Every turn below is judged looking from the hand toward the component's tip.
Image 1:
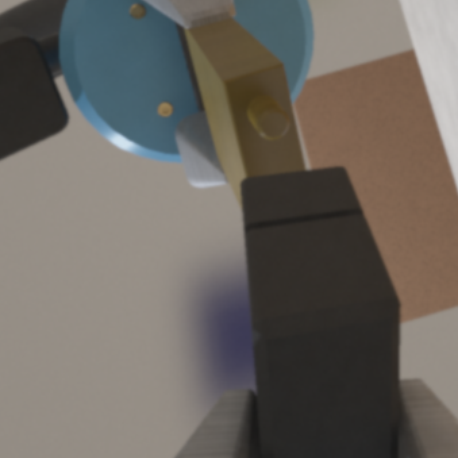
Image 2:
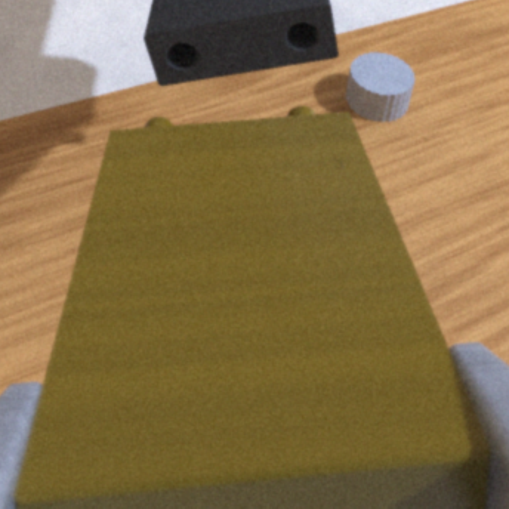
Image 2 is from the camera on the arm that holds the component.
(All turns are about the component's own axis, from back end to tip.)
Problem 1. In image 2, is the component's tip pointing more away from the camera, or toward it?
Away
